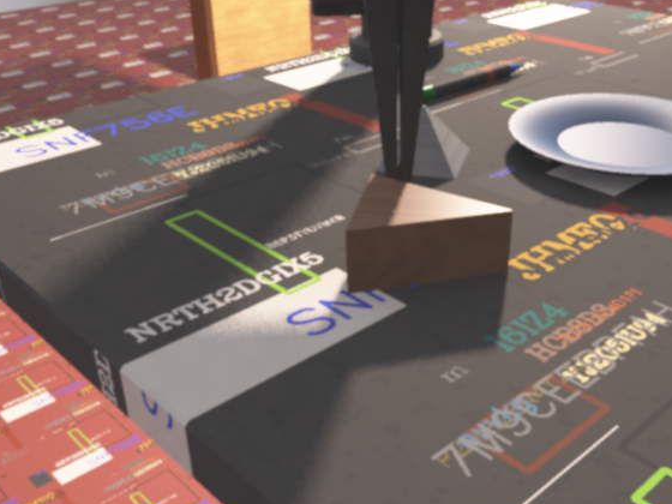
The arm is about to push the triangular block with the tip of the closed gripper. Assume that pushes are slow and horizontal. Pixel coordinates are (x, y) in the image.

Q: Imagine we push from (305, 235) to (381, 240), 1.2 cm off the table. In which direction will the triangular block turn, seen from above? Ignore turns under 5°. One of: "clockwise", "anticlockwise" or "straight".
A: straight

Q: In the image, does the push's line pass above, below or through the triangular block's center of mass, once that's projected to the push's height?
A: Through it

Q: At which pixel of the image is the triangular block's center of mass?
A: (409, 234)

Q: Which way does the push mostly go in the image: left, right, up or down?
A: right
